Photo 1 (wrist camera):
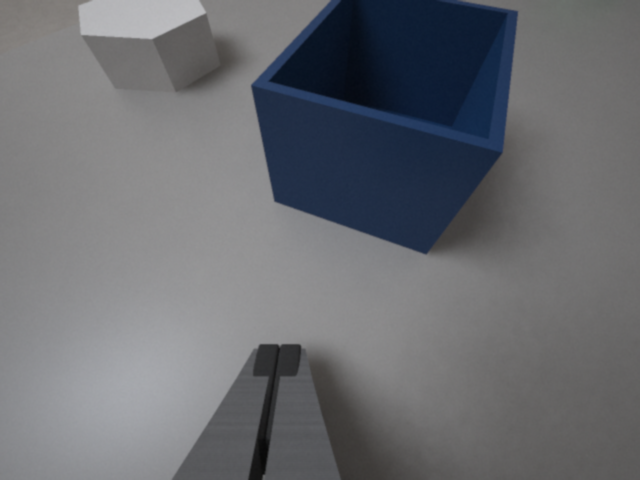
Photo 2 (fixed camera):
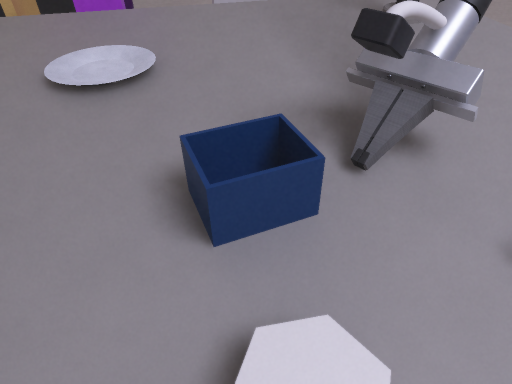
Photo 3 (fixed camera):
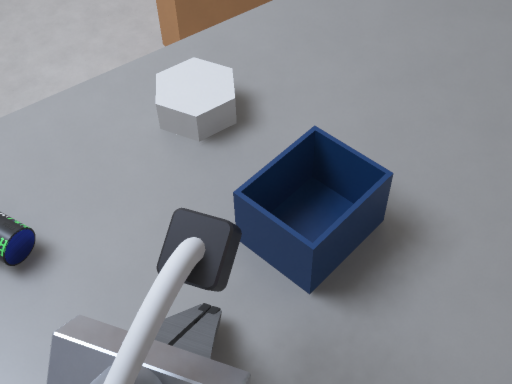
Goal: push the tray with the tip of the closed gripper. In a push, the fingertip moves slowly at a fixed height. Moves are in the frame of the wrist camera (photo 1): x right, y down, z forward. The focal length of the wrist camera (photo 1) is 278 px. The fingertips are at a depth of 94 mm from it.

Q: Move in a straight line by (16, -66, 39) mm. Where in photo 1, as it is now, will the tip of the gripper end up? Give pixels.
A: (326, 186)

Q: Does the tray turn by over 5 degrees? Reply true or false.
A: true
